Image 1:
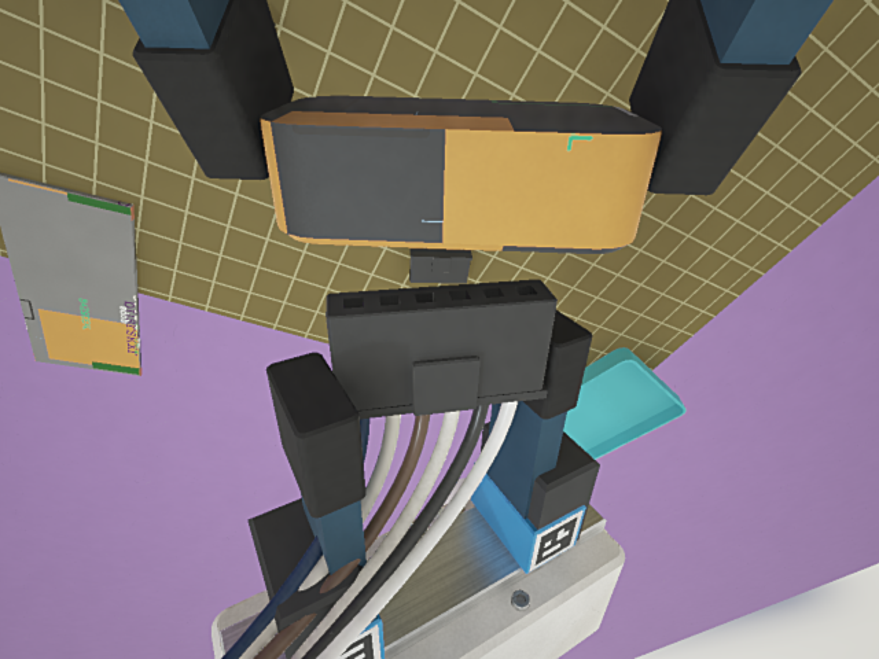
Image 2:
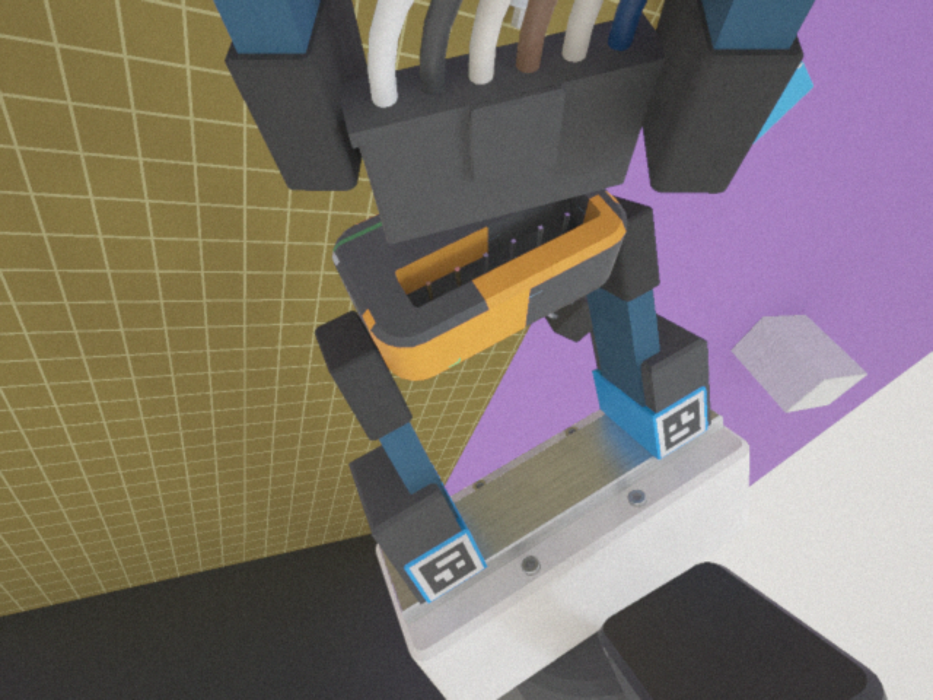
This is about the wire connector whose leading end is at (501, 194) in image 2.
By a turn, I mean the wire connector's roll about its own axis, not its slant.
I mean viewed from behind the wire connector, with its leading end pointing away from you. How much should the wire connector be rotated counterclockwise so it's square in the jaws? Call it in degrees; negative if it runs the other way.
-19
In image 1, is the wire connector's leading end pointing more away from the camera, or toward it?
Toward
